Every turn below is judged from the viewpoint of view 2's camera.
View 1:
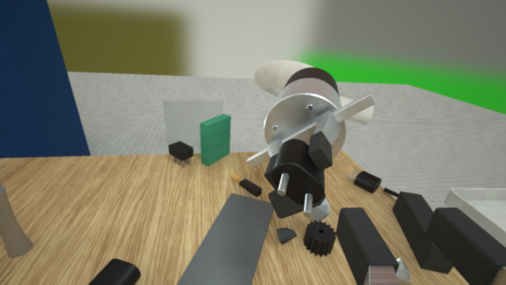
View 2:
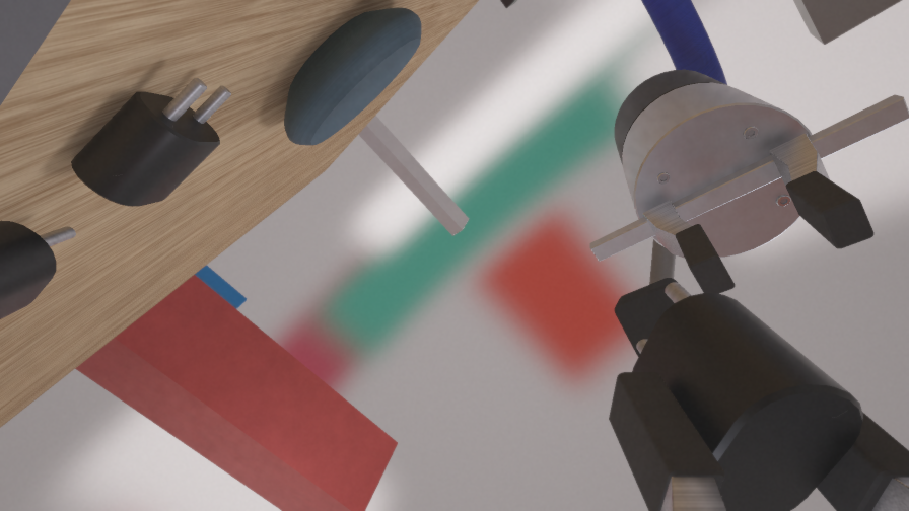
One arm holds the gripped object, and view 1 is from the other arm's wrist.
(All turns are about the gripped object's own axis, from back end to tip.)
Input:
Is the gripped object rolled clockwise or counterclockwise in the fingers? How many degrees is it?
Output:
Clockwise, 14°

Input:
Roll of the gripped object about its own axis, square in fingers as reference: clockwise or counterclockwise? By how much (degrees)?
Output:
Clockwise, 14°
